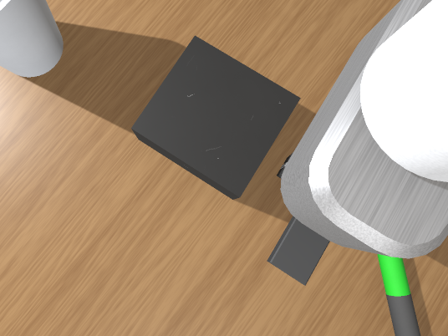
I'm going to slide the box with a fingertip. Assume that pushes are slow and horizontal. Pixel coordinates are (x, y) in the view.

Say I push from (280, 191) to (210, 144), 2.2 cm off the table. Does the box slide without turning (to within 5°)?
No.
